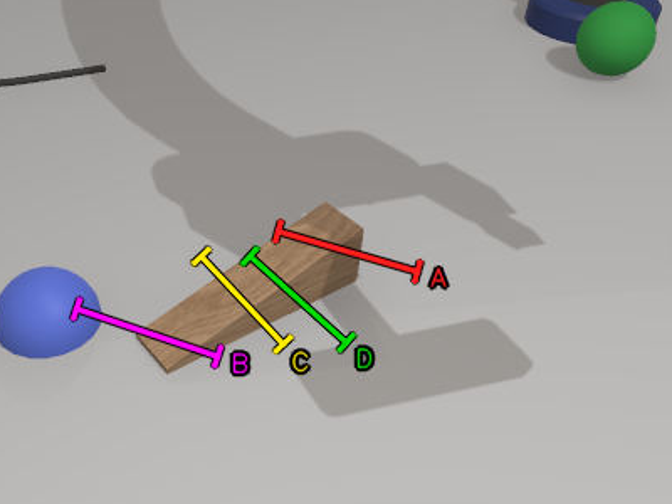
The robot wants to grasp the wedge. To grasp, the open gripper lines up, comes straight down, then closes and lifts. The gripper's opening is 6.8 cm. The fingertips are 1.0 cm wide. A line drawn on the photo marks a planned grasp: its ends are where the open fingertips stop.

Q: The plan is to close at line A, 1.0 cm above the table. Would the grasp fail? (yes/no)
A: yes
